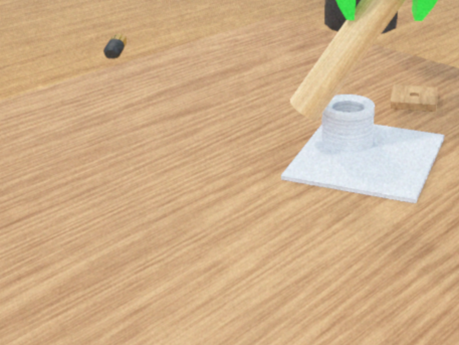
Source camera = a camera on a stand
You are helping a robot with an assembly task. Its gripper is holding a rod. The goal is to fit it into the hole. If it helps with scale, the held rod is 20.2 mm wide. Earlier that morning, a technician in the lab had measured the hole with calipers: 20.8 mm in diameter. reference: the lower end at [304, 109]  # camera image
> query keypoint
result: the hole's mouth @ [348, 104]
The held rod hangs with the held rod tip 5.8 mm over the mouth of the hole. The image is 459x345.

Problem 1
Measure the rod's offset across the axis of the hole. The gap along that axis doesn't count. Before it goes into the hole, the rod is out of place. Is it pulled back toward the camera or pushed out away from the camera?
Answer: Pulled back
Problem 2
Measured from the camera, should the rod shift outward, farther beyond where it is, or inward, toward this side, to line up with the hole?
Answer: Outward
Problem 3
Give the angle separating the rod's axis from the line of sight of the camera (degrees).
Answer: 72
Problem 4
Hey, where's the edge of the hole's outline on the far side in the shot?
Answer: [348, 98]
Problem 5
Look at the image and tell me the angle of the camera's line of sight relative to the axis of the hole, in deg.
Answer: 67
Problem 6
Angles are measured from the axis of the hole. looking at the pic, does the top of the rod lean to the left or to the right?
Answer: right
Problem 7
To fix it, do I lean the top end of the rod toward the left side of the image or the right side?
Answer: Left side
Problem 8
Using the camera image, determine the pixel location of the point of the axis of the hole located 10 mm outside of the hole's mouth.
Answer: [348, 89]
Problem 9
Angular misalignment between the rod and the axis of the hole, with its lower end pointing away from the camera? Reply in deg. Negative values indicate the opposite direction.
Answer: -4
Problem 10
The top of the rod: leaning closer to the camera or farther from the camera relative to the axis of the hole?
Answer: farther
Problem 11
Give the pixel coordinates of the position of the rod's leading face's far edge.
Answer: [304, 103]
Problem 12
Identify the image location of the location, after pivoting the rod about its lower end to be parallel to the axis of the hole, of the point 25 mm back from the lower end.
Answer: [304, 69]
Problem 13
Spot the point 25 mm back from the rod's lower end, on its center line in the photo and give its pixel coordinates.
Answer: [328, 76]
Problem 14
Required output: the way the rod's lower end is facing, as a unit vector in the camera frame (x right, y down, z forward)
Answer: [-0.57, 0.75, 0.35]
